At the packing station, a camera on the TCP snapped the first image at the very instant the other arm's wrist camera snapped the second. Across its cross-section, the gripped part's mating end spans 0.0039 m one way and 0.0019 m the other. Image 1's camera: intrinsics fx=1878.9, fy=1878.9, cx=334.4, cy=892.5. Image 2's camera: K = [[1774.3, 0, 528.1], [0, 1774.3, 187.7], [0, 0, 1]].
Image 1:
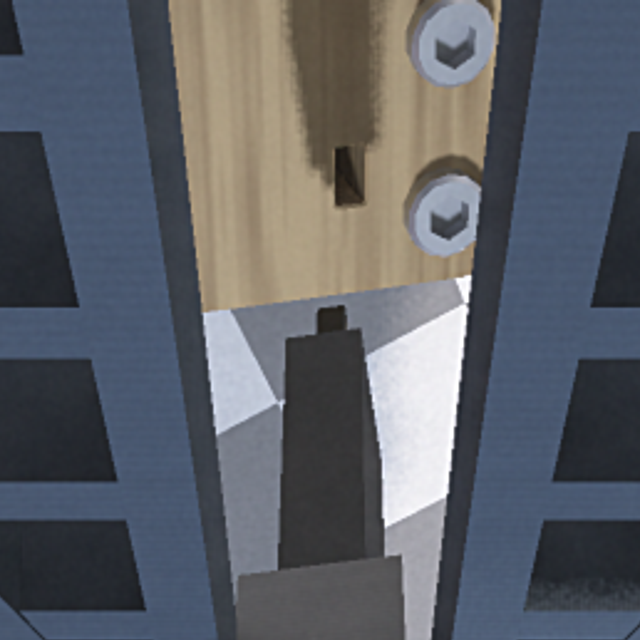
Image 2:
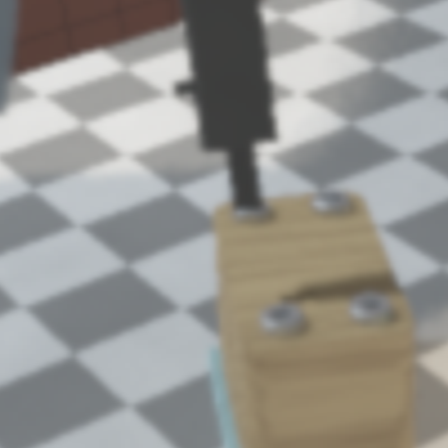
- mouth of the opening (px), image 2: (297,297)

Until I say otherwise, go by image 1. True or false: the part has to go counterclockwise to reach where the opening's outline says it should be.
False.

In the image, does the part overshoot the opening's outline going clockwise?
No.

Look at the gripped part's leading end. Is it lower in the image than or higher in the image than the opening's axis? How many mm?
lower, 5.6 mm

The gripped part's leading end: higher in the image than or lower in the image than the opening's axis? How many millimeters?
lower, 5.6 mm
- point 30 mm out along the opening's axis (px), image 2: (290,96)
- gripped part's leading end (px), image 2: (248,210)
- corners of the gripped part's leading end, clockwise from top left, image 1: (316,307), (344,303), (353,355), (325,358)
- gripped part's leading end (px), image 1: (335,331)
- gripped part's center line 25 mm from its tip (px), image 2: (224,27)

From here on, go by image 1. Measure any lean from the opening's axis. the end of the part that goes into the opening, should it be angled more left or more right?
left

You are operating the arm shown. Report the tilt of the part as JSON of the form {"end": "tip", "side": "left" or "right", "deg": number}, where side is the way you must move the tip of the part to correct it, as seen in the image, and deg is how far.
{"end": "tip", "side": "left", "deg": 16.2}
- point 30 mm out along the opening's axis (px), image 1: (494,365)
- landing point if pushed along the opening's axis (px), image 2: (252,285)
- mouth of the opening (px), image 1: (350,176)

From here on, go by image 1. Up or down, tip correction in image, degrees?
Down 3.3°

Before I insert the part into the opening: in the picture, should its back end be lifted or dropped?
Lifted
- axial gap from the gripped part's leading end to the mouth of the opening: 11.7 mm
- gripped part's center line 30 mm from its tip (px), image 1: (335,598)
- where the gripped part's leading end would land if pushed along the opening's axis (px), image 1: (289,261)

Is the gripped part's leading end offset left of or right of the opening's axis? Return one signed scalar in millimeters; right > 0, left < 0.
-4.6

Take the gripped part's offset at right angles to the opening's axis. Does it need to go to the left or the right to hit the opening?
right
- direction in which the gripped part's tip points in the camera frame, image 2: [0.10, 0.97, 0.20]

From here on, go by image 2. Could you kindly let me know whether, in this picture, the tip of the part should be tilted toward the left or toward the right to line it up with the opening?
The tip should be tilted toward the left.

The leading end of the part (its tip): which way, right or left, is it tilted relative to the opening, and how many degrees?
Right, 5.0°
